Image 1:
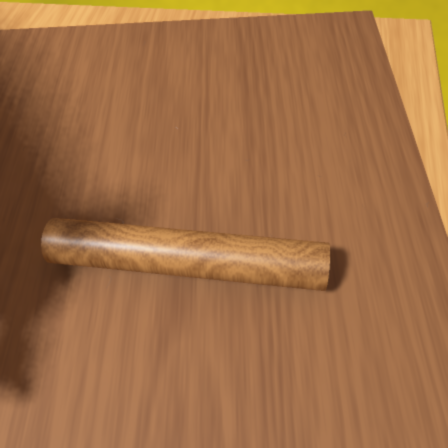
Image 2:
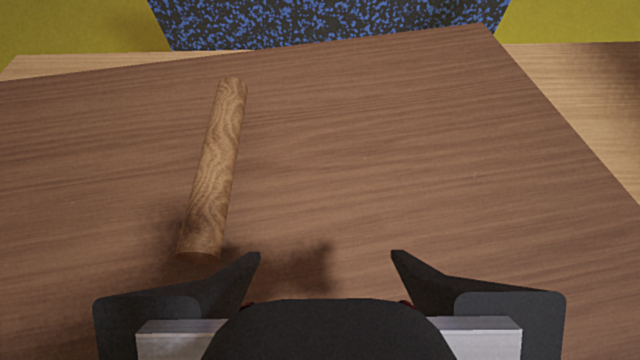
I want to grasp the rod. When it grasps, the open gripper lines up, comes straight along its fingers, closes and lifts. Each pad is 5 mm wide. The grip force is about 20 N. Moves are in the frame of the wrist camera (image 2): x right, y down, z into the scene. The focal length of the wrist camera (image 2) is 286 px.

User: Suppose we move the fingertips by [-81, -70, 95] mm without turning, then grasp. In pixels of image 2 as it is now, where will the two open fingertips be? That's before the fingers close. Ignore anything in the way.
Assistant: [183, 137] and [259, 135]

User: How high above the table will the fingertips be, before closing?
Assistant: 26 mm

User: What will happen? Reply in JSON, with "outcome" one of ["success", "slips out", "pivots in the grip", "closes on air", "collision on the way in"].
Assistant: {"outcome": "slips out"}

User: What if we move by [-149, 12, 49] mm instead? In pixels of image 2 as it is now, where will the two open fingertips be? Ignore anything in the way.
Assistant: [45, 253] and [139, 252]

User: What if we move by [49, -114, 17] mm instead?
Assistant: [360, 32] and [476, 29]

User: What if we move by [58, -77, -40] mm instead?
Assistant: [411, 56] and [597, 51]

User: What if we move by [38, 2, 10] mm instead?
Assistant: [339, 253] and [460, 252]

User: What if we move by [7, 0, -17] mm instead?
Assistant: [268, 266] and [417, 264]

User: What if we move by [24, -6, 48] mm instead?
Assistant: [314, 226] and [410, 224]

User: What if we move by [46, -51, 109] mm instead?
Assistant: [341, 161] and [413, 160]

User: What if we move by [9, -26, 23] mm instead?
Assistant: [285, 197] and [396, 195]
